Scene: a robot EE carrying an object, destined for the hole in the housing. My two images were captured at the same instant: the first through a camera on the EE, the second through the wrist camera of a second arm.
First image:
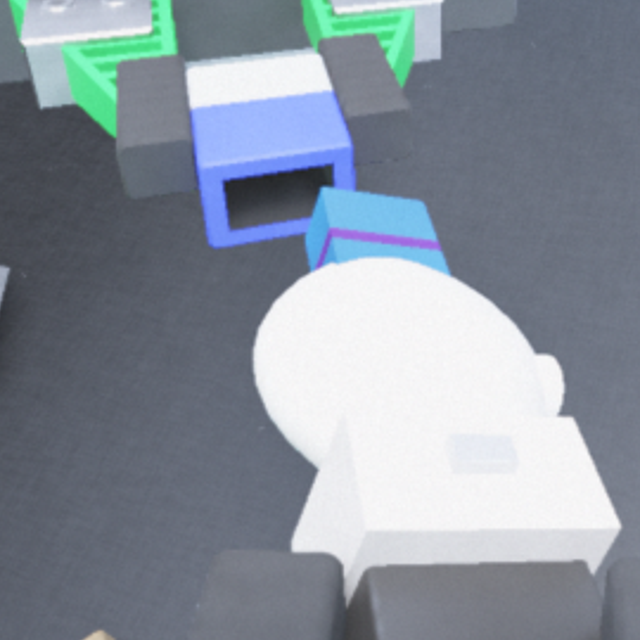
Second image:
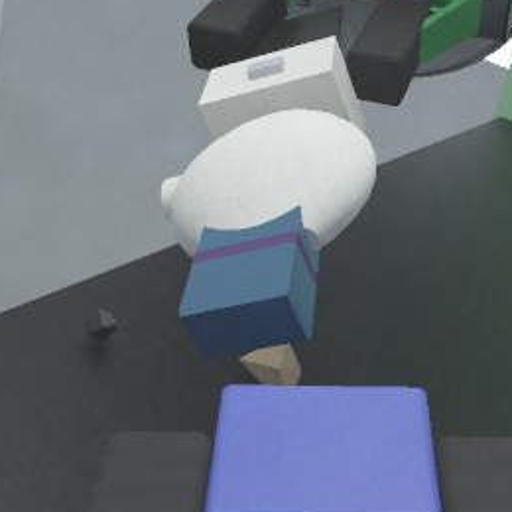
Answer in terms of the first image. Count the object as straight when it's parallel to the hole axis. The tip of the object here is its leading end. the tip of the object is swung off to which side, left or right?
right
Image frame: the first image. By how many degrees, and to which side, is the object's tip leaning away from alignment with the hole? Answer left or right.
2 degrees, right
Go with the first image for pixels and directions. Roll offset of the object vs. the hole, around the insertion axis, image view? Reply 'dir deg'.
cw 19
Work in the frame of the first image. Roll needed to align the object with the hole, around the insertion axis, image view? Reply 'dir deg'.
ccw 19
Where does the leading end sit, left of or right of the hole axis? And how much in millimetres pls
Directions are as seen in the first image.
Right, 8.7 mm
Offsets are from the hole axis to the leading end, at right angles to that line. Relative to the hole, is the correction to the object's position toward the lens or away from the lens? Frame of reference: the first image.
Away from the lens
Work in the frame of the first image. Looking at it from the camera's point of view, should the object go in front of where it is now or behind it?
behind
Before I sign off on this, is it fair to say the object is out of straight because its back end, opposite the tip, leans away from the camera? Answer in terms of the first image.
No
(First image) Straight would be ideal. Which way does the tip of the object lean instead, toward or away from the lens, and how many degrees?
Away from the lens, 3°
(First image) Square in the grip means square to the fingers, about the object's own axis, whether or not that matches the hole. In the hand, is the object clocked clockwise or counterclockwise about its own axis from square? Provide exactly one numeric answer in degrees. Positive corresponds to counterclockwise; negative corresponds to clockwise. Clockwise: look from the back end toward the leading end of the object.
-19
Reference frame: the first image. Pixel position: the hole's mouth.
(281,197)
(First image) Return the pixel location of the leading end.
(364,217)
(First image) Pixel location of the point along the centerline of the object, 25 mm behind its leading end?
(406,374)
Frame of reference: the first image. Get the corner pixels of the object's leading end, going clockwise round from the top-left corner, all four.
(323,187), (419,201), (402,245), (307,234)
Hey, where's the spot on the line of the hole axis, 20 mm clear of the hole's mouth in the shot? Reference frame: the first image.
(307,309)
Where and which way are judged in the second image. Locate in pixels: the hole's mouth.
(323,432)
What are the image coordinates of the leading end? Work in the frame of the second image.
(244,328)
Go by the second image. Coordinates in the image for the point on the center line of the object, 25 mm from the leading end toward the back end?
(272,182)
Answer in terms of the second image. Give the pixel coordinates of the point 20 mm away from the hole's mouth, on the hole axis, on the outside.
(325,286)
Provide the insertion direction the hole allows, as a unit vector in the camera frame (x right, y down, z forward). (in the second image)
[-0.01, 0.47, -0.88]
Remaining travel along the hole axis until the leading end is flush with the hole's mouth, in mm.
10.1 mm
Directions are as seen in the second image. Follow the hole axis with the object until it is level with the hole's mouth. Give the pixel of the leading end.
(233,408)
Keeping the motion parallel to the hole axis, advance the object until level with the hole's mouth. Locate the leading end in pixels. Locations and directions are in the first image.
(347,167)
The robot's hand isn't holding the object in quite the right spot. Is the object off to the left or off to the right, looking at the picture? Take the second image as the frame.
It's off to the left.
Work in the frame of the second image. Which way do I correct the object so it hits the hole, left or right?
right
